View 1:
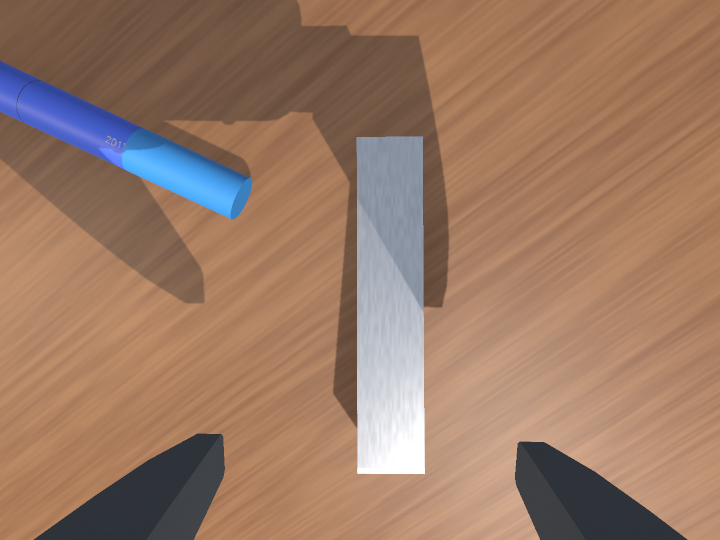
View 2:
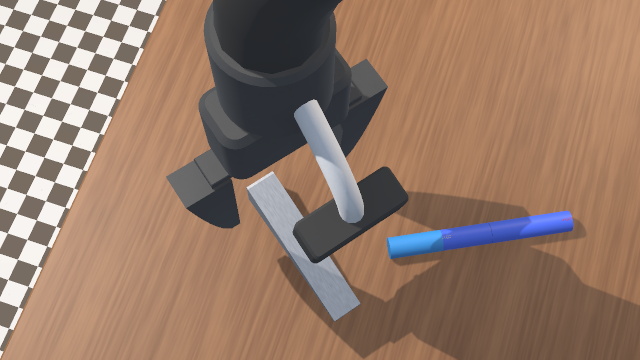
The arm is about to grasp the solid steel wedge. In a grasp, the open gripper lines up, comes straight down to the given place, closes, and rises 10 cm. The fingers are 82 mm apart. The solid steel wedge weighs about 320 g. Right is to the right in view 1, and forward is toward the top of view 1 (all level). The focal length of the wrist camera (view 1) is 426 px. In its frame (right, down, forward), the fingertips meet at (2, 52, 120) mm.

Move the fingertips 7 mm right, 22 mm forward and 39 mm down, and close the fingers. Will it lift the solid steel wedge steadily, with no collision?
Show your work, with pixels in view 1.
Open fingertips: (277, 334) and (505, 338)
Their height above the table: 13 mm
Way in: clear.
The fingers overlap it by 5 mm from their tips.
Width at the pads: 23 mm
Once gripped, the pads press on it head-on.
Weight: about 320 g
Center of mass: (389, 340), 3 mm horizontally from the middle of where it's gripped
The pads can hold that.
Answer: Yes.

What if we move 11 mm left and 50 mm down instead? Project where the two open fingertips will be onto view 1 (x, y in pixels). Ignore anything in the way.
(240, 377) and (446, 381)

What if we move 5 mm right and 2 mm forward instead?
(241, 445) and (534, 452)
